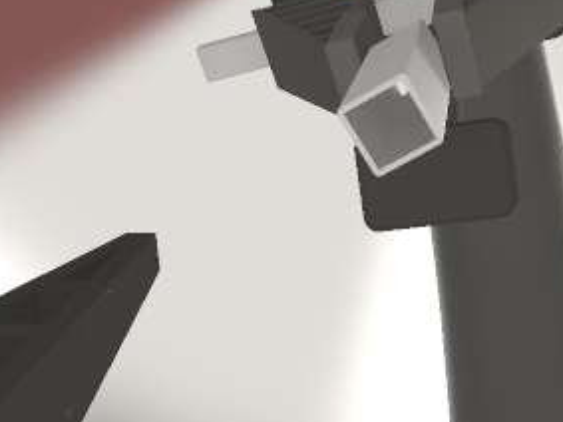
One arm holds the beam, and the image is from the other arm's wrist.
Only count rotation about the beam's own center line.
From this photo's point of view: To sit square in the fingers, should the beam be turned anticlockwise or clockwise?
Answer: clockwise

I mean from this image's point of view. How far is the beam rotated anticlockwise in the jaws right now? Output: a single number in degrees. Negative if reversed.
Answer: 15

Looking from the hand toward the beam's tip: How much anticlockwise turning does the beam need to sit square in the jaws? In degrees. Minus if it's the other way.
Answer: 15

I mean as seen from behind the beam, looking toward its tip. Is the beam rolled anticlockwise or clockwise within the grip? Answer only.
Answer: clockwise
